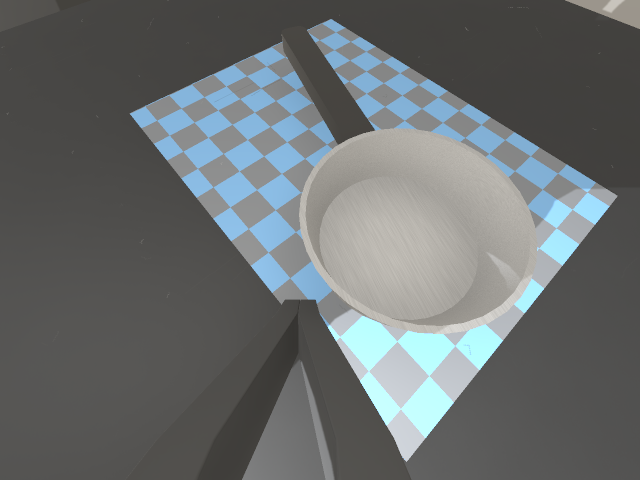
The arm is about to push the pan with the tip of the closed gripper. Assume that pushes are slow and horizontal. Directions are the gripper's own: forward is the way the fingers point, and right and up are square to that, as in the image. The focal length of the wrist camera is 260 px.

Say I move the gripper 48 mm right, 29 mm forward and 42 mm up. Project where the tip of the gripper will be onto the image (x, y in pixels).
(375, 236)

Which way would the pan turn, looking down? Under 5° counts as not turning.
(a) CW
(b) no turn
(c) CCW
b
